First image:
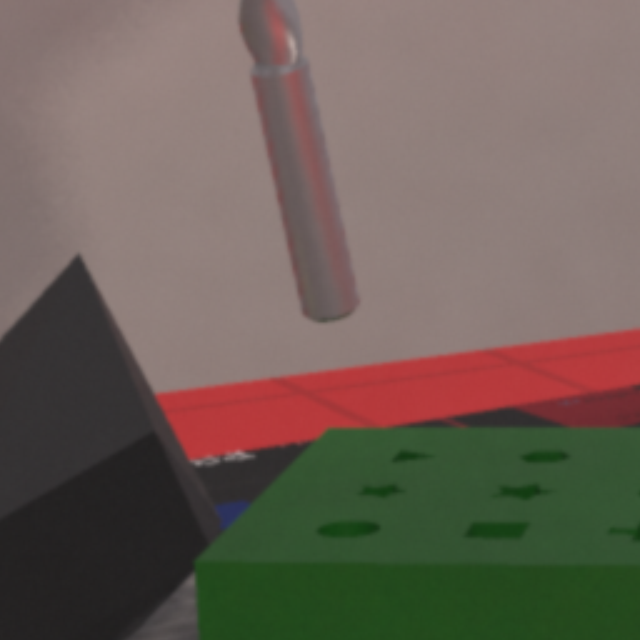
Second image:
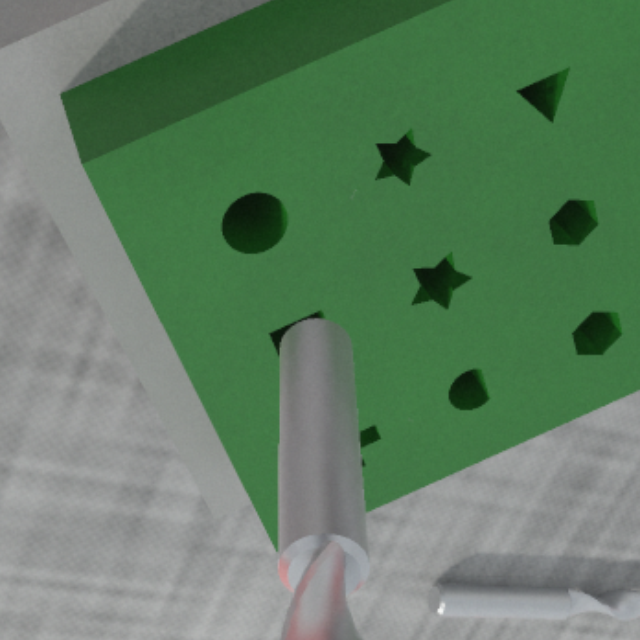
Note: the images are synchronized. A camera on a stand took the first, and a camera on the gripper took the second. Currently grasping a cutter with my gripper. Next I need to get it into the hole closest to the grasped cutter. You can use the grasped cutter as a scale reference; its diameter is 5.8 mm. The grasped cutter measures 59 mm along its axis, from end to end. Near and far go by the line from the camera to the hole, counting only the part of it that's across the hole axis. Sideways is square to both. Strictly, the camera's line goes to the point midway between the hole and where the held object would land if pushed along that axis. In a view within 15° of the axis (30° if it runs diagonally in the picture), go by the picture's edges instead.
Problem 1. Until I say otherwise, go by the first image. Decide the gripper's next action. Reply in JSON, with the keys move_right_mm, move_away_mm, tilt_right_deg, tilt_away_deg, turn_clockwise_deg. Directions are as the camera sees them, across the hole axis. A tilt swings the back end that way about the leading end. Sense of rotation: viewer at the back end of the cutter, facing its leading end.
{"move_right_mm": 0.6, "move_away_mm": 0.1, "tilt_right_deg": 9, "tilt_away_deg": 12, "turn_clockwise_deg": 0}
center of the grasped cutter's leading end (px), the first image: (332, 311)
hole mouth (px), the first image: (348, 529)
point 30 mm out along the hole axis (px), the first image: (334, 232)
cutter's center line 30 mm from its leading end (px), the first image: (270, 26)
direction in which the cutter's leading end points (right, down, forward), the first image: [0.17, 0.91, 0.37]
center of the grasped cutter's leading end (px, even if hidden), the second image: (316, 345)
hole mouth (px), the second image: (255, 223)
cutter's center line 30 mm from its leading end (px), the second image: (325, 613)
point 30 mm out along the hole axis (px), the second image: (349, 404)
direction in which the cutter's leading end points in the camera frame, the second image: [-0.01, -0.58, 0.81]
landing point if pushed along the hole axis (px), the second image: (250, 220)
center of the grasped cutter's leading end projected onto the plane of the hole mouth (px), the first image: (342, 529)
